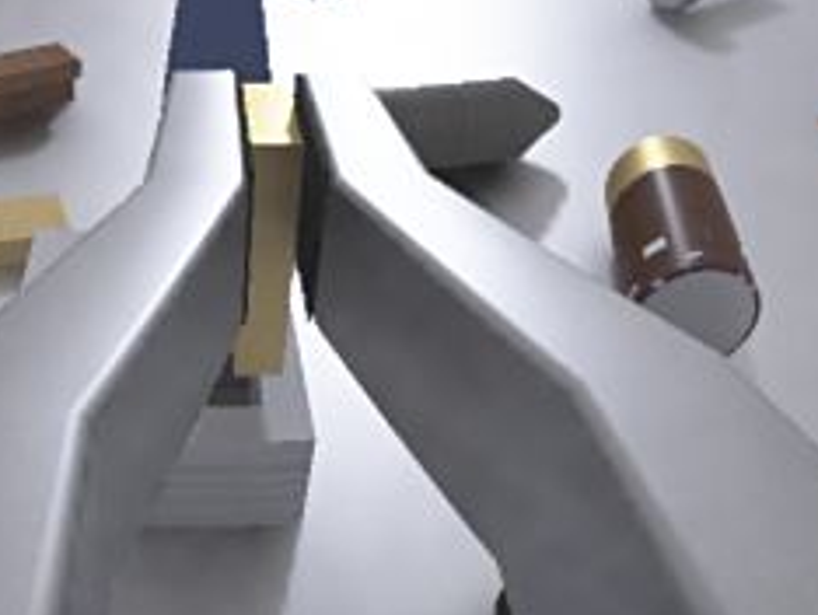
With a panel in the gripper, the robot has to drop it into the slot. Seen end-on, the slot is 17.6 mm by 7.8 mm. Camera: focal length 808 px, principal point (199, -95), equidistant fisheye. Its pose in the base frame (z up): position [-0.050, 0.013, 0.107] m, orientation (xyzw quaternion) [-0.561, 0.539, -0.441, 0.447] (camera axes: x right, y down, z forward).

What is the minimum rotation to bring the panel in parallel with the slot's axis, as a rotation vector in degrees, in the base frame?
[0, 0, 0]
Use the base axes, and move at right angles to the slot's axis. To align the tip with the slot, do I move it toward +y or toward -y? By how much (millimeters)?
+y, 3.2 mm
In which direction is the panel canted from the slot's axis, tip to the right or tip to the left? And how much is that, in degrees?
0 deg
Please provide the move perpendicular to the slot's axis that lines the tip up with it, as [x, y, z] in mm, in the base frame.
[-0.5, 3.2, 0.0]
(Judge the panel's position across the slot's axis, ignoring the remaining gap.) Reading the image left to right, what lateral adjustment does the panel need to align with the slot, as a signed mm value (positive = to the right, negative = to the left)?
-3.2 mm
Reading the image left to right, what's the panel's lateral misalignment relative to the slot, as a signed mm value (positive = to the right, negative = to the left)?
+3.2 mm
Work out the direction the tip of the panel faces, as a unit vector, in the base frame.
[0.01, 0.00, -1.00]
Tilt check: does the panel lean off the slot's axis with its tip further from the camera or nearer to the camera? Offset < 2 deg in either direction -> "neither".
neither
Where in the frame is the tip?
(255, 337)
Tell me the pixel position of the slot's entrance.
(231, 363)
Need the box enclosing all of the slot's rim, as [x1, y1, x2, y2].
[202, 324, 263, 407]
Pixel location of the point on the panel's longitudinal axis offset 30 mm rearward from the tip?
(266, 162)
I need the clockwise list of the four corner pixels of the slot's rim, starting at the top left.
(202, 325), (253, 324), (263, 405), (205, 407)
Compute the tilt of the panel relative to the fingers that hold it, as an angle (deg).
89 deg
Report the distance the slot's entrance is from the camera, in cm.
12.3 cm
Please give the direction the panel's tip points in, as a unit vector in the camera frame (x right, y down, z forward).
[-0.01, 0.98, 0.22]
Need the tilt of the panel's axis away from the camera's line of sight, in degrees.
47 deg
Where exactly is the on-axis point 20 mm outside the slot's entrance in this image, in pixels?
(236, 258)
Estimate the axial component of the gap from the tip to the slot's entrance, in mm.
5.0 mm
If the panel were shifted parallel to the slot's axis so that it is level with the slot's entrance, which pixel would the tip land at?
(253, 361)
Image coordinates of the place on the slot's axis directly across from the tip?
(232, 339)
